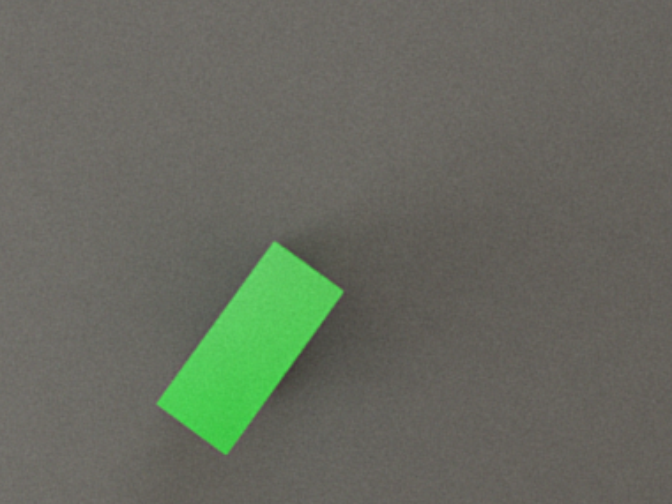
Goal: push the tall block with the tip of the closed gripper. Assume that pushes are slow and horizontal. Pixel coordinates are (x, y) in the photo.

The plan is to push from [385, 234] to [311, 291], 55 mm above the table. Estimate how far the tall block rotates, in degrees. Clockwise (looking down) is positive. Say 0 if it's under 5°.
0
